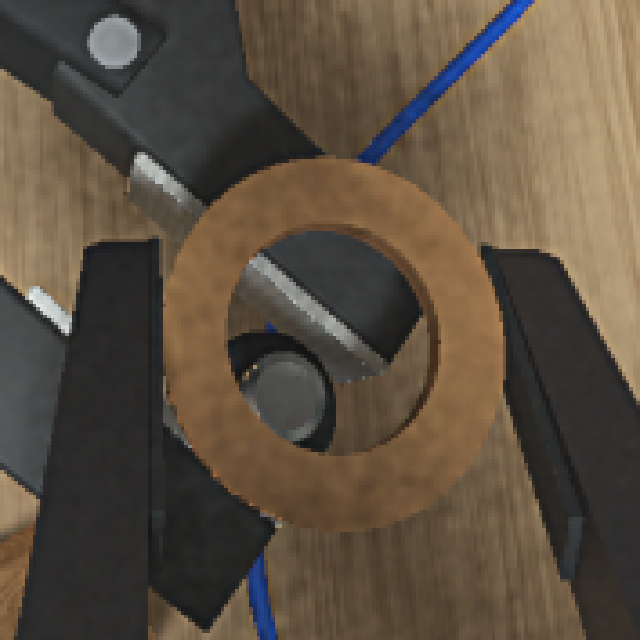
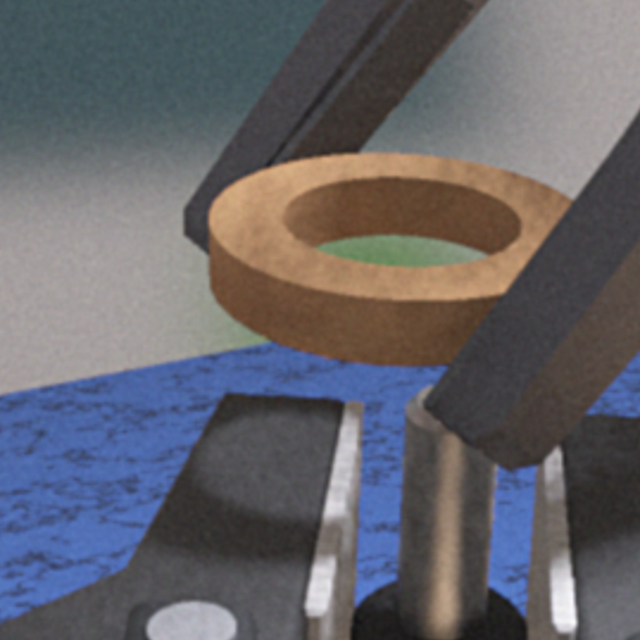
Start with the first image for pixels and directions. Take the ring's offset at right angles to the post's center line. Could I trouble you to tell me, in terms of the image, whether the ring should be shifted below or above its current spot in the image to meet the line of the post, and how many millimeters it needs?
Below, 3.4 mm
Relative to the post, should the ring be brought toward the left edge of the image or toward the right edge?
It should be brought toward the left edge.
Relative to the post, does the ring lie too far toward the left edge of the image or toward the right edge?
It lies too far toward the right edge.
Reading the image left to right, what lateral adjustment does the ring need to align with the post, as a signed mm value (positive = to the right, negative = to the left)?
-2.3 mm
